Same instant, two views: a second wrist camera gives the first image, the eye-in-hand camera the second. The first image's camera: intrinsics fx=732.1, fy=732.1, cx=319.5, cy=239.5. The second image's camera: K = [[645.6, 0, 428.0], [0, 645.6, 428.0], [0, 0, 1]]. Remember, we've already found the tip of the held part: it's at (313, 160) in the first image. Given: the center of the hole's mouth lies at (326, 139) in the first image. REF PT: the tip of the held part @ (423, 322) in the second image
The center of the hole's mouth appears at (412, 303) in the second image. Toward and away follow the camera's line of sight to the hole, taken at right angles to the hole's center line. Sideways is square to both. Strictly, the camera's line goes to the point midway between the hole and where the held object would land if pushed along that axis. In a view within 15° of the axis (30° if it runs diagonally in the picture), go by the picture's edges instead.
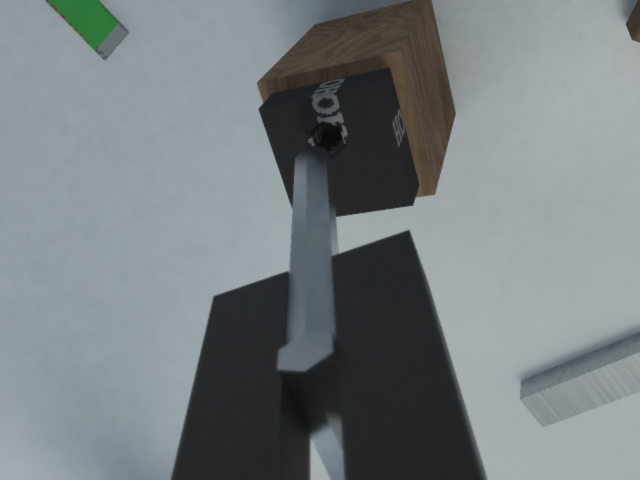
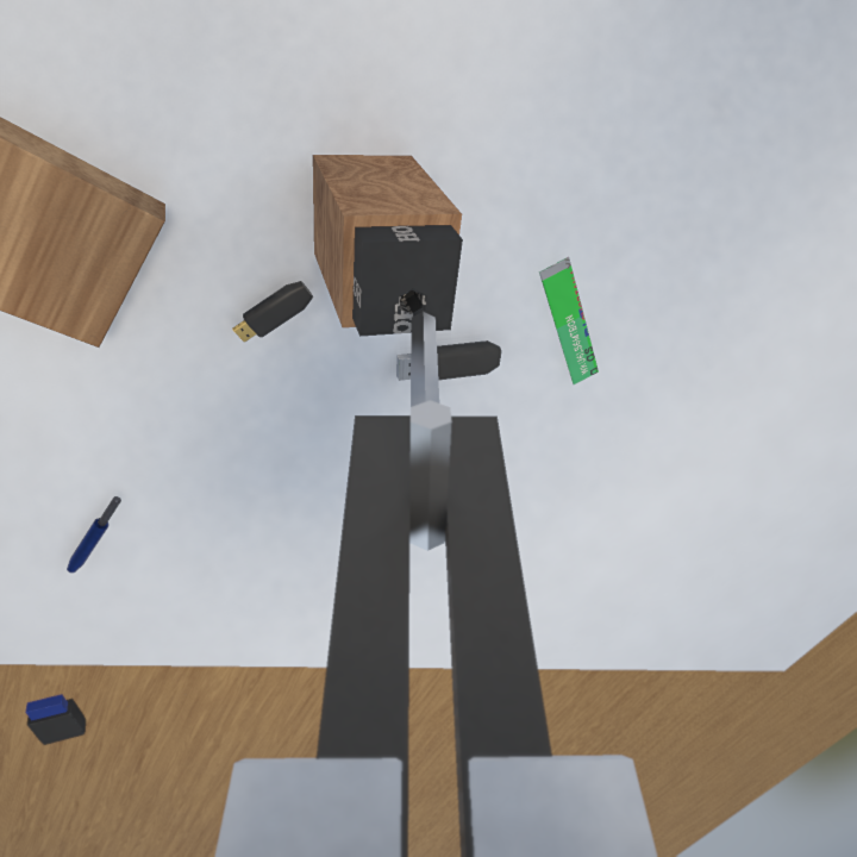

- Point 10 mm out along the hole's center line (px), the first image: (315, 155)
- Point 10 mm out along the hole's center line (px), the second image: (420, 319)
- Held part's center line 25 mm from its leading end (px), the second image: (424, 369)
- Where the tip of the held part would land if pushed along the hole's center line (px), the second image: (412, 303)
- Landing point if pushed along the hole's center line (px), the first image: (326, 139)
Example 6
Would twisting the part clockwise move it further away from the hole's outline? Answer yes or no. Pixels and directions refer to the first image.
No
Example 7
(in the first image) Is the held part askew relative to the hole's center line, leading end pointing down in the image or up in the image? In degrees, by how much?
5.1 deg down
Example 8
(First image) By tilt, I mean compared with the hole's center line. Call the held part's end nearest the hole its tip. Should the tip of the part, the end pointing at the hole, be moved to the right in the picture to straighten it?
Yes
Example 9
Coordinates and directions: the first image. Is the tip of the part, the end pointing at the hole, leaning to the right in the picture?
No
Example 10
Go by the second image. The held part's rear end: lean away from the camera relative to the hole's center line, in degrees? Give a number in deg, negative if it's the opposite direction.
-7.6
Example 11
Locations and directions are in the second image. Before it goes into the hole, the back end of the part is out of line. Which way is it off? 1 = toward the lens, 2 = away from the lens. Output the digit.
1
